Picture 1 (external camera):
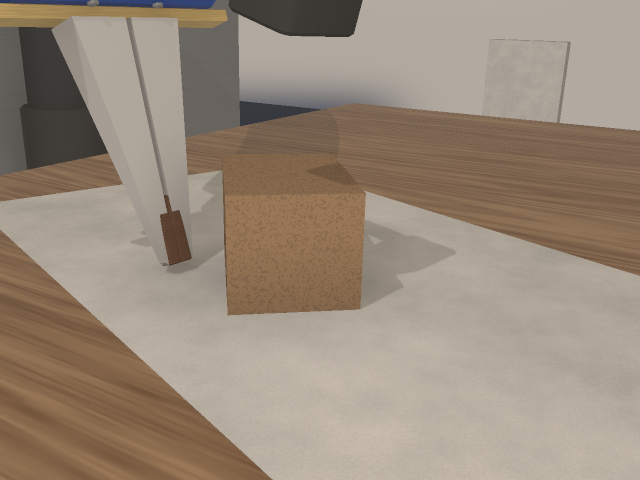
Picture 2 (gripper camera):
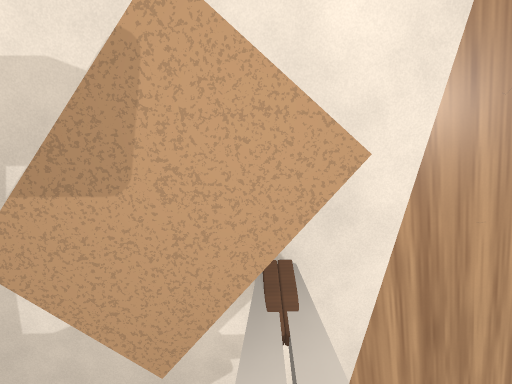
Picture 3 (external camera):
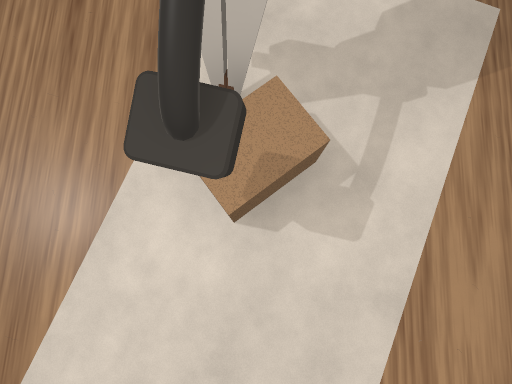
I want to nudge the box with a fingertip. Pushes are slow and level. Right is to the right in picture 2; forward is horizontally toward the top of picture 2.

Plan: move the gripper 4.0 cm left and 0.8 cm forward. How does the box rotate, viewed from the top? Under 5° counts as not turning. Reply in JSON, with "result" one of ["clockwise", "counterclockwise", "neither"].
{"result": "clockwise"}
